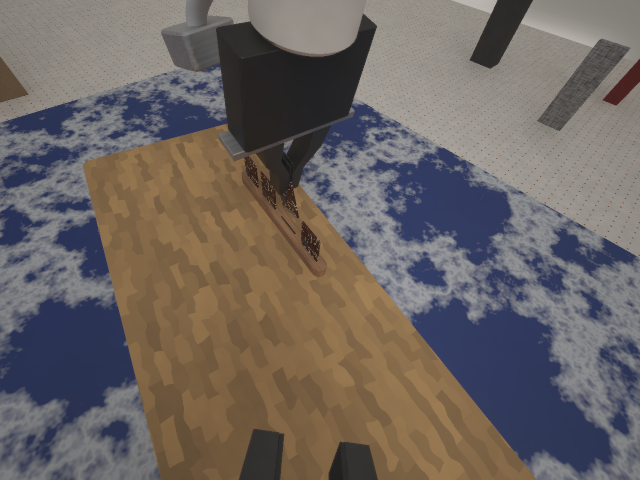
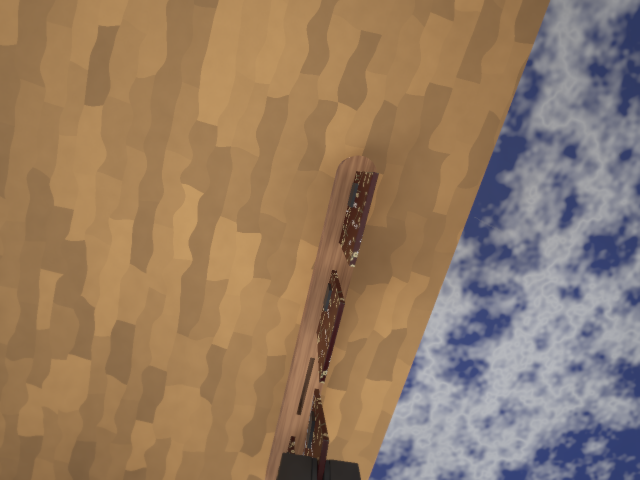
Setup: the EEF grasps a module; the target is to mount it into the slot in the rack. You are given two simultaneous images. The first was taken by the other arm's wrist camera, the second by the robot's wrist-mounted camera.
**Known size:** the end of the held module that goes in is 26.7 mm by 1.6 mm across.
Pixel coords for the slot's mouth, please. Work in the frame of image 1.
(288, 224)
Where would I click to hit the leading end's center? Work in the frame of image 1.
(291, 212)
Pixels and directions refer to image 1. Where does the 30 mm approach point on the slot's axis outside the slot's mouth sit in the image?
(287, 204)
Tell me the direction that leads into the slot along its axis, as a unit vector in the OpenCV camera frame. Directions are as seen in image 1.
[-0.06, 0.57, 0.82]
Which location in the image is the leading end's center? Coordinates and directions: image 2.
(309, 427)
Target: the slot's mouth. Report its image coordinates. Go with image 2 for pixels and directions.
(305, 386)
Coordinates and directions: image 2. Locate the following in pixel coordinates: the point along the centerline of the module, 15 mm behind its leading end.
(311, 449)
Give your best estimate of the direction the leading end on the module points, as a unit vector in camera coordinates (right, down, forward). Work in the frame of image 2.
[-0.07, 0.10, 0.99]
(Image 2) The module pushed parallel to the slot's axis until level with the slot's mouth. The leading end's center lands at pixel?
(309, 391)
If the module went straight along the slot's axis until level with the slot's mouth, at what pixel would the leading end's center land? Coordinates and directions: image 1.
(290, 225)
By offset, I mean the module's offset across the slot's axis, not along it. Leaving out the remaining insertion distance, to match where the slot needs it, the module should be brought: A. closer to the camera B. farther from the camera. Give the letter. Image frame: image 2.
A
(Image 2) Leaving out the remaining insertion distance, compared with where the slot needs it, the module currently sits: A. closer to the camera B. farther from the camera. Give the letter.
B
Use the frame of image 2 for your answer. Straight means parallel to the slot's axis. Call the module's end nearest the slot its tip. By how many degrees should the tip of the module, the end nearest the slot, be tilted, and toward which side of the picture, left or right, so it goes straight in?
2° to the right
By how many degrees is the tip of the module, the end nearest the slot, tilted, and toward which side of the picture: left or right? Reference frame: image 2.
2° to the left
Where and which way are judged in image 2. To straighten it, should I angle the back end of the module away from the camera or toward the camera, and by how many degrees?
Away from the camera, 18 degrees
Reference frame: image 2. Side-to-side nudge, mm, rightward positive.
-2 mm
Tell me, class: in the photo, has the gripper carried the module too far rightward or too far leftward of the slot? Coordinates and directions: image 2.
It has carried it too far rightward.
